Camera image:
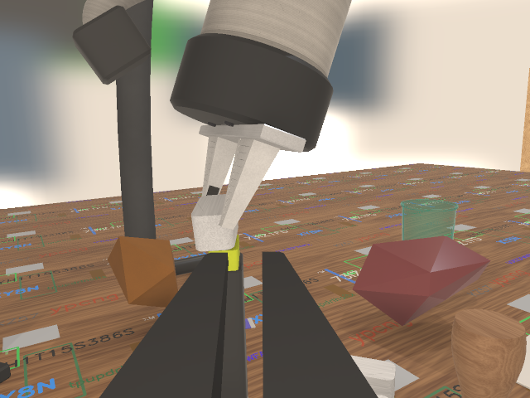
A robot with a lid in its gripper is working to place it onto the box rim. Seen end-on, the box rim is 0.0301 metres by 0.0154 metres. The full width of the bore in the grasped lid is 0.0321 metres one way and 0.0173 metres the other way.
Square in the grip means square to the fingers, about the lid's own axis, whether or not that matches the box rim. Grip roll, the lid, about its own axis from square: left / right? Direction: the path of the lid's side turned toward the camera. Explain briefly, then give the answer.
Across its lower end, its midline runs from [200, 238] to [236, 236]
Square in the fingers, that would run from [200, 241] to [235, 233]
So it's rolled about 23° left
Answer: Left
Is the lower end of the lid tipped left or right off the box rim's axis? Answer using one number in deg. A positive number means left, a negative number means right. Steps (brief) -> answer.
Lower end at [218, 237]
10 mm back along its center line: [216, 220]
If it were straight, that would be at [217, 219]
The difference has a component of 1.3 px left
At about 1.84 px/mm, that's 1.3 / 1.84 = 0.7 mm
Its top leans asin(0.7 / 10) = 4° that way, so its lower end points right
Answer: -4
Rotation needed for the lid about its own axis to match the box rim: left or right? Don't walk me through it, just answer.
Right
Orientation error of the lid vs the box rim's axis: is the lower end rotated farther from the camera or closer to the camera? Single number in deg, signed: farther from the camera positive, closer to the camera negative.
7
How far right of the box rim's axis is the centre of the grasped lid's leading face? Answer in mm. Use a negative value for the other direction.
-3.2
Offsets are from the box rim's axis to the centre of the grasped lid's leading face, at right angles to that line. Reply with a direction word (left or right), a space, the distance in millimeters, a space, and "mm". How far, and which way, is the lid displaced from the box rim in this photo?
left 3.2 mm
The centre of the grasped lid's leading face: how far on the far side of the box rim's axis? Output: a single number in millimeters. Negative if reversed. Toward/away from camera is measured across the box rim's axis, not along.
0.8
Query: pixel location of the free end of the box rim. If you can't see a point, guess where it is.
[224, 242]
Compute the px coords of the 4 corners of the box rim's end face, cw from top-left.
[212, 235], [239, 234], [237, 250], [207, 251]
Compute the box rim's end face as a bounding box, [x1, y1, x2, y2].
[207, 234, 239, 251]
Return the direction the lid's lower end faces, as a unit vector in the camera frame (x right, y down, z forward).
[0.08, 0.95, 0.31]
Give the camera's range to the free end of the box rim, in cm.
22.6 cm
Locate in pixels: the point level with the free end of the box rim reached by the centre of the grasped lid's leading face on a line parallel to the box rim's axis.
[218, 242]
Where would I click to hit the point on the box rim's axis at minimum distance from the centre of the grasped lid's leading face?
[224, 237]
